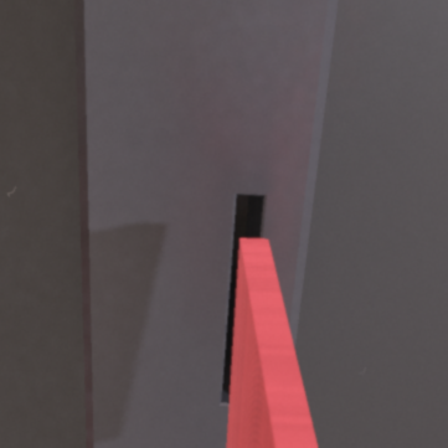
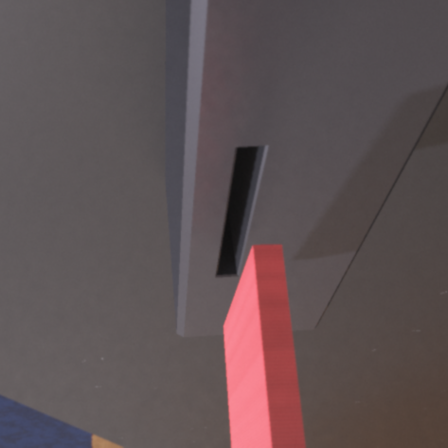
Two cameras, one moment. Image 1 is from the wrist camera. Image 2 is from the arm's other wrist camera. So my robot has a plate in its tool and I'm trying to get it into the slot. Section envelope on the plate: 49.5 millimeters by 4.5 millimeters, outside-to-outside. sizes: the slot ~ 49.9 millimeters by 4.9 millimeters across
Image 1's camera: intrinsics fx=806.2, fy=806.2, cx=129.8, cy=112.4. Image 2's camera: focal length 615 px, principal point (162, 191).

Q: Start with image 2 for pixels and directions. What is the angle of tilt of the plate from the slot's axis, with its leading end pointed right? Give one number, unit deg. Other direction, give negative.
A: +3

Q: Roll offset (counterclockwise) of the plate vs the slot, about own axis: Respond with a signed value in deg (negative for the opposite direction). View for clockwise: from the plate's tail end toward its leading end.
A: 0

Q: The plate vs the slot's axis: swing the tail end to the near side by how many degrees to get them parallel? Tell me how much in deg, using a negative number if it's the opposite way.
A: +7
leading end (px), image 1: (244, 366)
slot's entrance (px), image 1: (241, 308)
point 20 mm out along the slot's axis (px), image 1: (245, 386)
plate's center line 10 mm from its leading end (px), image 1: (250, 405)
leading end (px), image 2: (247, 292)
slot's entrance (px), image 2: (237, 222)
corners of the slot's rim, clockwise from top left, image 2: (237, 148), (265, 147), (237, 275), (216, 276)
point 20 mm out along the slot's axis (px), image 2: (250, 314)
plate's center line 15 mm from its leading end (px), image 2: (254, 373)
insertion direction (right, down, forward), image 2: [-0.06, -0.83, 0.55]
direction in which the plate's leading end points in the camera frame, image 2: [-0.02, -0.89, 0.45]
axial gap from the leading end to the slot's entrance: 15 mm
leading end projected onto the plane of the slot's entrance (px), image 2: (237, 222)
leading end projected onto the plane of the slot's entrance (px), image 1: (241, 307)

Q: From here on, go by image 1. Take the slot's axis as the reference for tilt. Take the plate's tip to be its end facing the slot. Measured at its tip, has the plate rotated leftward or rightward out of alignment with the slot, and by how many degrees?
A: Leftward, 3°

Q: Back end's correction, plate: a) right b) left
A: b
